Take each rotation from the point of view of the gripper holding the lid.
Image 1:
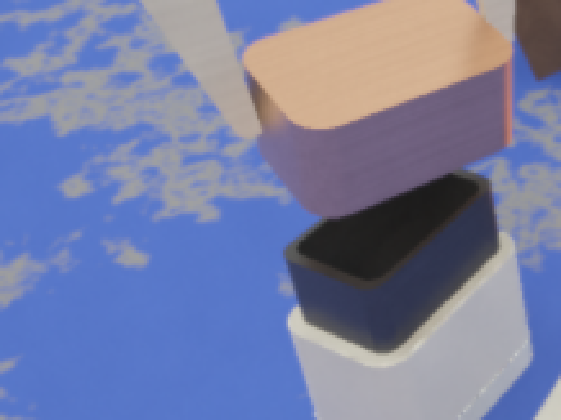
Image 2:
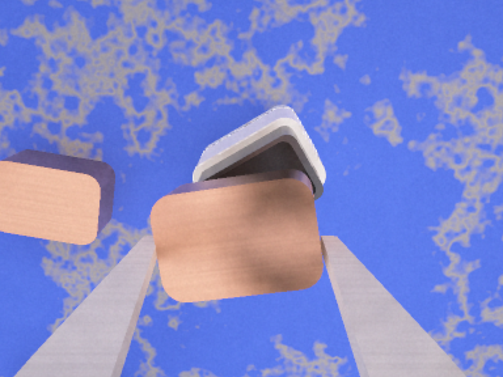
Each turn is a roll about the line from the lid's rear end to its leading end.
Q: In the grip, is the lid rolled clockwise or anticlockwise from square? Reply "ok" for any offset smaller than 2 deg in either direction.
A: anticlockwise
